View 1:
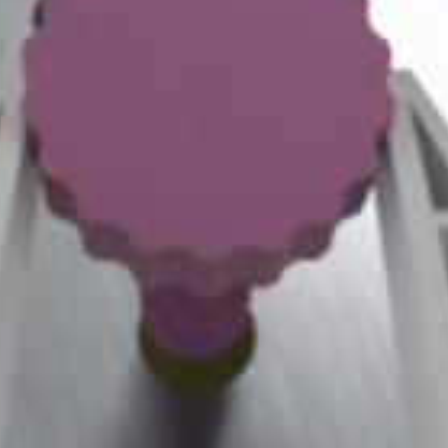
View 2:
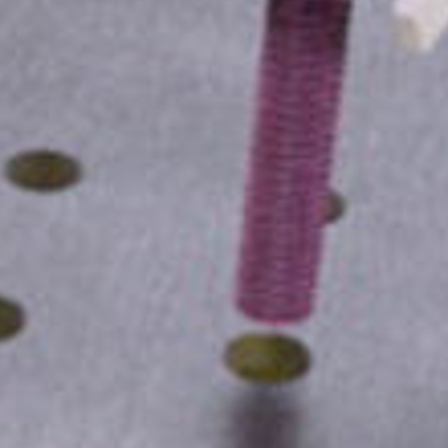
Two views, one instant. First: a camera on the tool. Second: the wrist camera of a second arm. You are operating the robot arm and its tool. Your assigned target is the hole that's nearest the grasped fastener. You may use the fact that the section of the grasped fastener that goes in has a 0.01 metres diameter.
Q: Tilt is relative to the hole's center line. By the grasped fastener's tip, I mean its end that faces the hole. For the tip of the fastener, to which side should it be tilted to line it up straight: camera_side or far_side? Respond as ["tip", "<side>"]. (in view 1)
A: ["tip", "camera_side"]

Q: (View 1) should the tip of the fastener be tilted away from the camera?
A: no
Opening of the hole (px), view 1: [197, 334]
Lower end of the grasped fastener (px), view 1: [194, 303]
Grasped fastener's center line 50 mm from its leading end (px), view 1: [207, 94]
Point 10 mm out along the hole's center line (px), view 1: [197, 294]
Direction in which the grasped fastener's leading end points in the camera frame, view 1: [-0.02, 0.39, 0.92]
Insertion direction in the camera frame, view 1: [-0.01, 0.48, 0.88]
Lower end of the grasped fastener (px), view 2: [273, 308]
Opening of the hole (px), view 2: [267, 357]
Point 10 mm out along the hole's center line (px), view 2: [273, 289]
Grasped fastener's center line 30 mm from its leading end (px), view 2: [301, 76]
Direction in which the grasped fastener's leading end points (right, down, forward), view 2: [-0.07, 0.87, 0.50]
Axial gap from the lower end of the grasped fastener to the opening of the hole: 7.4 mm
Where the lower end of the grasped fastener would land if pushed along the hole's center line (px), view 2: [269, 359]
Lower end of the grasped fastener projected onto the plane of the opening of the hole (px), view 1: [194, 333]

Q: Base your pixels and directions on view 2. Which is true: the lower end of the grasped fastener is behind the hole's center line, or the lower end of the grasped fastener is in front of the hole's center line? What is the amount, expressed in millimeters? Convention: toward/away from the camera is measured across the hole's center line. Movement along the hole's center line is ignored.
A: In front, 0.2 mm

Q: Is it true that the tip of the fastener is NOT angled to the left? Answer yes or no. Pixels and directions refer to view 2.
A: no

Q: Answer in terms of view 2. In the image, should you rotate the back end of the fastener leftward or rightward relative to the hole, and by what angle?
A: Leftward, 2°
